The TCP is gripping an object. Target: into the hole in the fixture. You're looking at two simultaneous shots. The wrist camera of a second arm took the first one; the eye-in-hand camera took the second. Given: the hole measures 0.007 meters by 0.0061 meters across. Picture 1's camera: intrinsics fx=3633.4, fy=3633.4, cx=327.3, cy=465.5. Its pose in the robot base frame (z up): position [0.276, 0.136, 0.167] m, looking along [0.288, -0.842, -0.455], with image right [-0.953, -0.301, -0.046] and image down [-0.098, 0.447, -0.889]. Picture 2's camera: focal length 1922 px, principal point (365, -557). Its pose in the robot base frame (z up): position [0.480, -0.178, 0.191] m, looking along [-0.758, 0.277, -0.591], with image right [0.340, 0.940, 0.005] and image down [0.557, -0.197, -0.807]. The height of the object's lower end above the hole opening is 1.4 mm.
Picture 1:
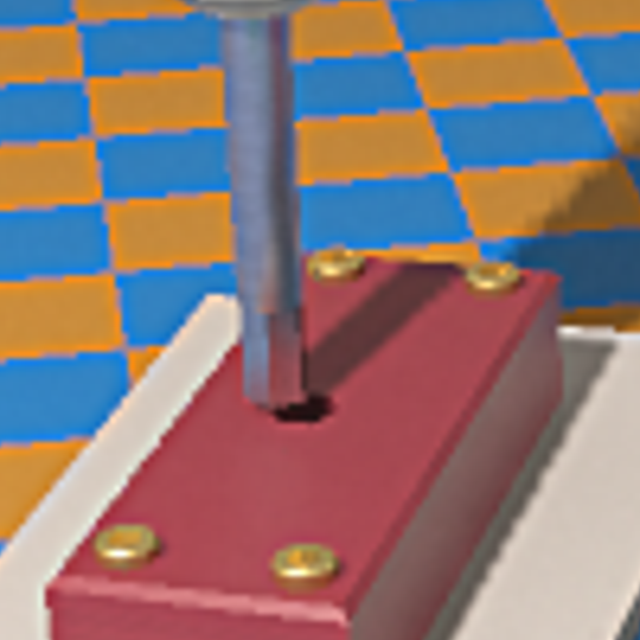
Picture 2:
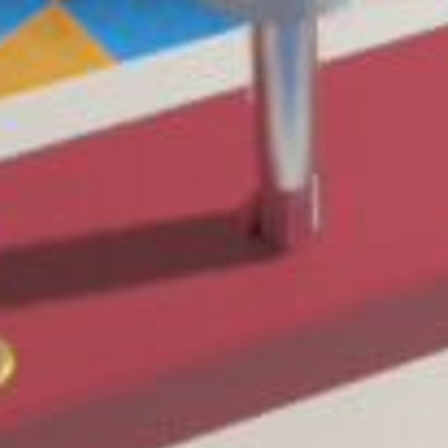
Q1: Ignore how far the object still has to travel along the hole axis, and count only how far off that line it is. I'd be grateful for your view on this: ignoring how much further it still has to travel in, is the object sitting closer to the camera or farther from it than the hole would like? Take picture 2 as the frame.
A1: closer

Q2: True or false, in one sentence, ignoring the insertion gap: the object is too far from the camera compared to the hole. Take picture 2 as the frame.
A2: False, it is not too far from the camera.

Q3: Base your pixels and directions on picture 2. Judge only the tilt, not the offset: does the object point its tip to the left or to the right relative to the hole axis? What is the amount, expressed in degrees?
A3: 0°

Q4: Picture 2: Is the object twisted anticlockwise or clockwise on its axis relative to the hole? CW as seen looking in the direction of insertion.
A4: Clockwise

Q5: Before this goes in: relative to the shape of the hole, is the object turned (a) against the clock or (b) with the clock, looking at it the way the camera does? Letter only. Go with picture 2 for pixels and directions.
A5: b
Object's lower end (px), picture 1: (276, 397)
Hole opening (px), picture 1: (303, 408)
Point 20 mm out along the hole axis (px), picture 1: (292, 209)
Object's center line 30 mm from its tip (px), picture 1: (258, 93)
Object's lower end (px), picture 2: (289, 220)
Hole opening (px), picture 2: (273, 211)
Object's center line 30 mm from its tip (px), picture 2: (282, 26)
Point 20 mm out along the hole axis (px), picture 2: (268, 87)
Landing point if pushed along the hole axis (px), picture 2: (289, 228)
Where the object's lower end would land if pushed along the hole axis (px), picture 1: (277, 410)
